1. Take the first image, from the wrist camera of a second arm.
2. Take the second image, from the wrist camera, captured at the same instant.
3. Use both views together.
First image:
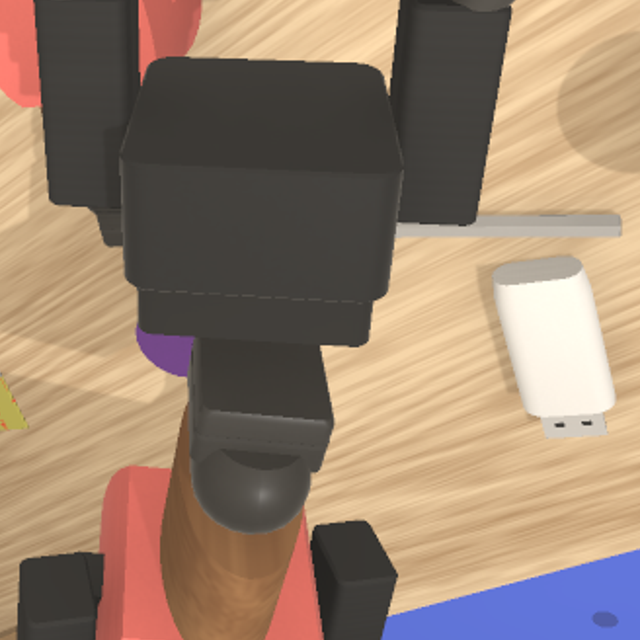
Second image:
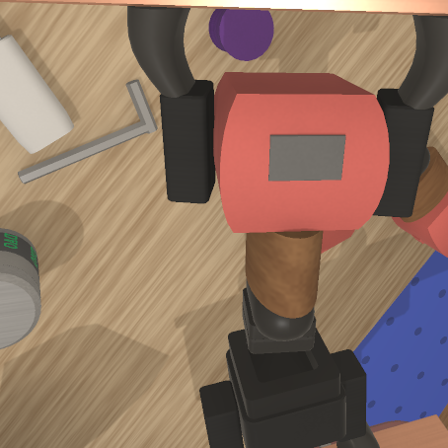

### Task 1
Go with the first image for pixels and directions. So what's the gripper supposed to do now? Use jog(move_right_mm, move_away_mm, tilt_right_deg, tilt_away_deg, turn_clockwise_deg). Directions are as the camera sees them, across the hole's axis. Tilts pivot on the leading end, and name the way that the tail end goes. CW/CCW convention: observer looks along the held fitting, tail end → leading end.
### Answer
jog(-1.7, 4.2, 8, -3, -6)
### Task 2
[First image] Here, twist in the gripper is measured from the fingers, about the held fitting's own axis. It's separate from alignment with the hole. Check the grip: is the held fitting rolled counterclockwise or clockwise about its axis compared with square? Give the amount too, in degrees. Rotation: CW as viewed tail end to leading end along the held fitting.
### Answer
13 degrees counterclockwise
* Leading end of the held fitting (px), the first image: (263, 368)
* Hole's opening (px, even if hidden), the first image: (254, 272)
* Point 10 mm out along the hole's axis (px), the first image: (252, 332)
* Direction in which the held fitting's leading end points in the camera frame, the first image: [0.13, -0.84, -0.52]
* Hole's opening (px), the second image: (280, 353)
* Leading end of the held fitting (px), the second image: (276, 332)
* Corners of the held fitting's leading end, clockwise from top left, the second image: (243, 315), (298, 312), (312, 350), (250, 354)
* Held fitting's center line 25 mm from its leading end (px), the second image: (280, 253)
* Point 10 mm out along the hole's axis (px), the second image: (278, 327)
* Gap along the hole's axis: 12 mm
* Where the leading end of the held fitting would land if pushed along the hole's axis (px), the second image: (279, 364)
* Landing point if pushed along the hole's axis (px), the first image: (267, 292)
